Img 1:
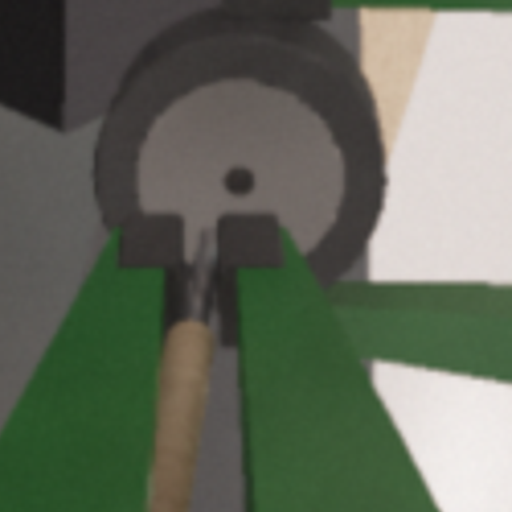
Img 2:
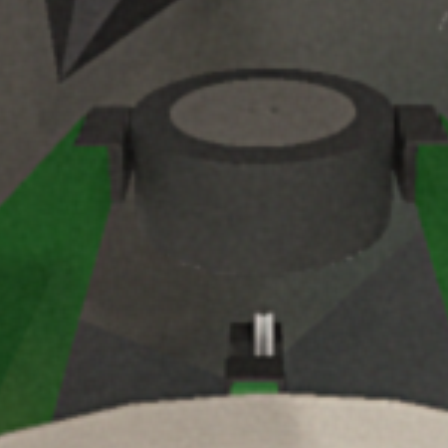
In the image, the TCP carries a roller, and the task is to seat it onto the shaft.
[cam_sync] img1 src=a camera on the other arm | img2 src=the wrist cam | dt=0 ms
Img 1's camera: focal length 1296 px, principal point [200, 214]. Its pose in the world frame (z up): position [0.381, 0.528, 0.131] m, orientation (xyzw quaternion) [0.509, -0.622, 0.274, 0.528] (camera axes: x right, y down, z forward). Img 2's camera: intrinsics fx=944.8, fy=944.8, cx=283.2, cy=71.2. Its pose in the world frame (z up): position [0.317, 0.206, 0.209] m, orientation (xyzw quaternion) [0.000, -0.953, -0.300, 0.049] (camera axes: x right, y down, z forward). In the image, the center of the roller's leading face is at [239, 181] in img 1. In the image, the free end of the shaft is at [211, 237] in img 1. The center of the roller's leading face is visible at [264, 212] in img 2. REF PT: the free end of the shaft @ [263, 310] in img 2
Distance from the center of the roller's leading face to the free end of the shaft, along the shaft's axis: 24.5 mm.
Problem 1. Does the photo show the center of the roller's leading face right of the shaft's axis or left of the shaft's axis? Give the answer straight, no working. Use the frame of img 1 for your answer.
Right
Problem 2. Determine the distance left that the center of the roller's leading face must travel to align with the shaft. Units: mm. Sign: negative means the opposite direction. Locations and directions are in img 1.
2.8
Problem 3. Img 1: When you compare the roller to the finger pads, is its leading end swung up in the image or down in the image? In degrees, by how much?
0.6° down
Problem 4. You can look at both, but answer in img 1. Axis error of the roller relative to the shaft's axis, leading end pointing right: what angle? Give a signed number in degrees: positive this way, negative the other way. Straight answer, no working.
0.8
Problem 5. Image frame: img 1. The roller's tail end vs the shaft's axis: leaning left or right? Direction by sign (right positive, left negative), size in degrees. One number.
-0.8
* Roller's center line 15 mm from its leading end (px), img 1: [242, 150]
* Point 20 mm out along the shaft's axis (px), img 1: [220, 189]
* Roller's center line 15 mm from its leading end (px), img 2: [263, 141]
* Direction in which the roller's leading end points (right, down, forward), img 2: [0.01, 0.95, 0.32]
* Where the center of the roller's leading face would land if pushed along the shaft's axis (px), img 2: [265, 318]
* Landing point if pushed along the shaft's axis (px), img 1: [230, 239]
